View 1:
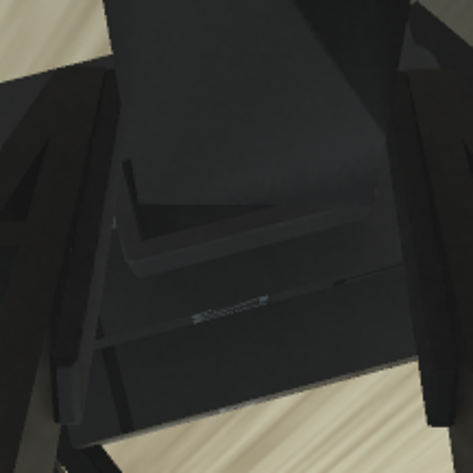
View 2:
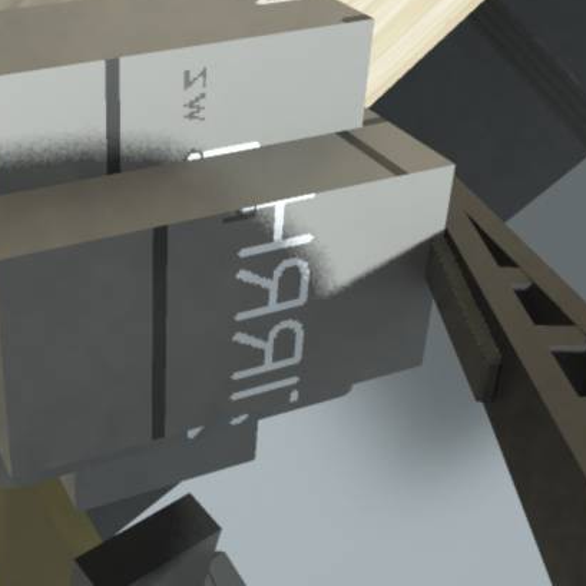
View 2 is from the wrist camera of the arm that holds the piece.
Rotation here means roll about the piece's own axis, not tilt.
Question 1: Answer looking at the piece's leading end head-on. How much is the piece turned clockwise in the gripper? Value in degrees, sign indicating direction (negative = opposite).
23.8
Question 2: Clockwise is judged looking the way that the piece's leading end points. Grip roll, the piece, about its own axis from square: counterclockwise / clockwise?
counterclockwise
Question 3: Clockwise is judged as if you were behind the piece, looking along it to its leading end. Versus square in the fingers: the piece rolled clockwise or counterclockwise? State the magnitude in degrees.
counterclockwise, 23.8 degrees
